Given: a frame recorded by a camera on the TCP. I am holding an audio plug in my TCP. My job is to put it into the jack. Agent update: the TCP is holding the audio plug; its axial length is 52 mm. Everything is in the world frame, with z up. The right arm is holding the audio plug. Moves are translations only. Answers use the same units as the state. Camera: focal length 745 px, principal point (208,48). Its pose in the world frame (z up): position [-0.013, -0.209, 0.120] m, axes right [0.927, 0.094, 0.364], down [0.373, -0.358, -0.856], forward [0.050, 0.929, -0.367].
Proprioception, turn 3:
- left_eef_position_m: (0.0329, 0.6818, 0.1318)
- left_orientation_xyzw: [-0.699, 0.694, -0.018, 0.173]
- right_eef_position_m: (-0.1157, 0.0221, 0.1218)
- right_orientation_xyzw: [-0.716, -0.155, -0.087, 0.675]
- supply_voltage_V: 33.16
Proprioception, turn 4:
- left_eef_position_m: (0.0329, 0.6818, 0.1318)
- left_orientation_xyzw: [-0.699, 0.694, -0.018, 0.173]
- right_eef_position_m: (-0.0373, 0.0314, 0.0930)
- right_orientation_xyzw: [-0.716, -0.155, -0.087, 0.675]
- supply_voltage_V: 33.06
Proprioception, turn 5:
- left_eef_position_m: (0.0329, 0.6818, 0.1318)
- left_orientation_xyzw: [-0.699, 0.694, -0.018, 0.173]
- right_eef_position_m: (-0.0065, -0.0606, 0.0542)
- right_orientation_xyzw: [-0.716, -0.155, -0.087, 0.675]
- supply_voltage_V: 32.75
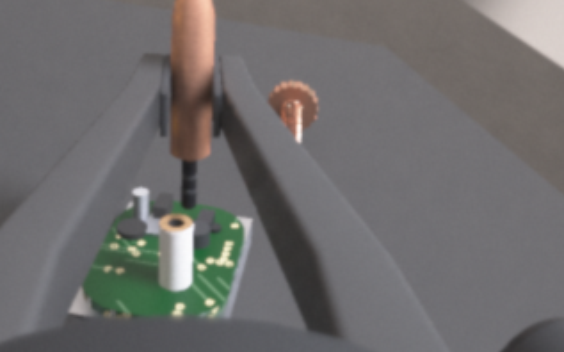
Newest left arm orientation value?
[-0.699, 0.694, -0.018, 0.173]
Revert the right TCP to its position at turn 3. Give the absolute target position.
(-0.1157, 0.0221, 0.1218)
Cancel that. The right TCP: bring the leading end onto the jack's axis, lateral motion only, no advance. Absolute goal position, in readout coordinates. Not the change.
(-0.0087, -0.0636, 0.0535)
